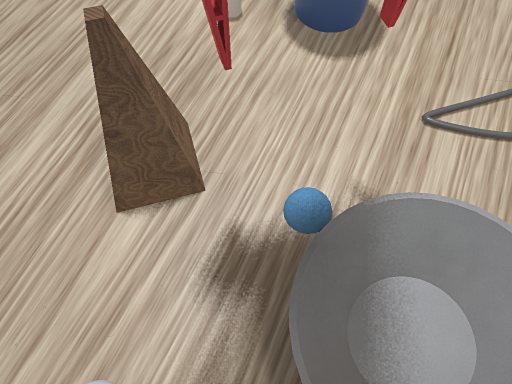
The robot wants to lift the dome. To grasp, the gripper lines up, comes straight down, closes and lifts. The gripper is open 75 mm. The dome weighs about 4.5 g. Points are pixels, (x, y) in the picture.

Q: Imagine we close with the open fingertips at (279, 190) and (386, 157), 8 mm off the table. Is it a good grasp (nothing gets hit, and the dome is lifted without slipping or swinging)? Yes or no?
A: No
